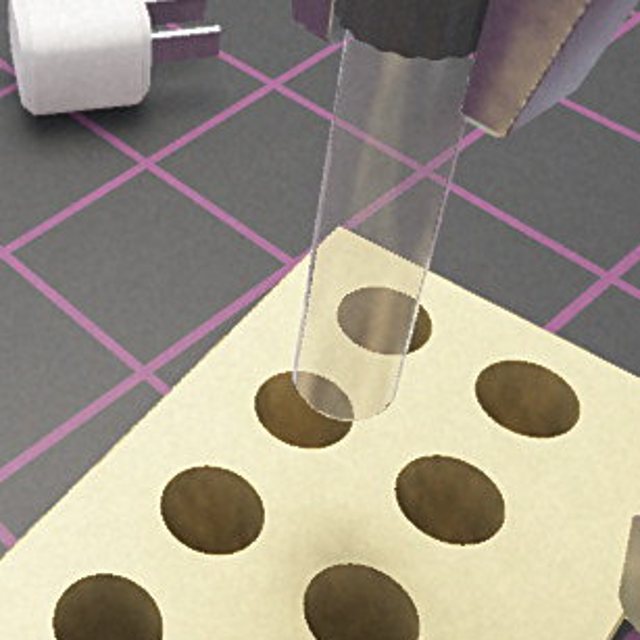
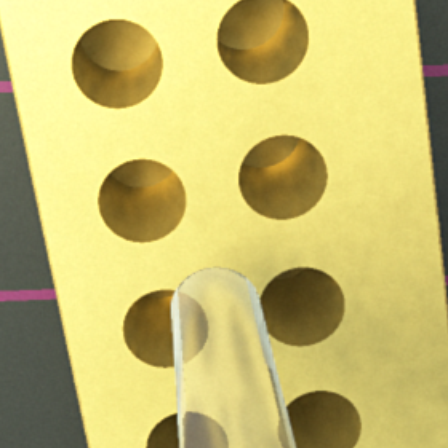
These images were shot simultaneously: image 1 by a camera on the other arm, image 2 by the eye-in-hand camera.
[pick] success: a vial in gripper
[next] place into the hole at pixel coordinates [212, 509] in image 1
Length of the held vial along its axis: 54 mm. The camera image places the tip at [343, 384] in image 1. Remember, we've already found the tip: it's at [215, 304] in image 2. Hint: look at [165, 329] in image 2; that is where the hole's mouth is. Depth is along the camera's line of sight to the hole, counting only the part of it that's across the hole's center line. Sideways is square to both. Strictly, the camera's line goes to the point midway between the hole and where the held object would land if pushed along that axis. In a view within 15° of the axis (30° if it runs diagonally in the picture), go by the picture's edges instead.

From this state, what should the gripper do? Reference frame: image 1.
Shift the vial 11.0 mm to the left and 6.8 mm toward the viewer. Then guide it straight in.
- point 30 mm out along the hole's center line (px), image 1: [234, 338]
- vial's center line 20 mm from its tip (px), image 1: [370, 251]
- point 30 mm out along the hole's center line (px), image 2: [173, 446]
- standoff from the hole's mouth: 18.5 mm
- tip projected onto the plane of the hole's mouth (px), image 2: [204, 247]
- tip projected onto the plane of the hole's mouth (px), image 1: [319, 484]
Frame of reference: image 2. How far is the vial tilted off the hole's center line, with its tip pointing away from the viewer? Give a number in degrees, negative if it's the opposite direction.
-0.8
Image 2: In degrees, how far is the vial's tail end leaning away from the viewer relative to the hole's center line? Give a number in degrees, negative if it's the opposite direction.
0.8
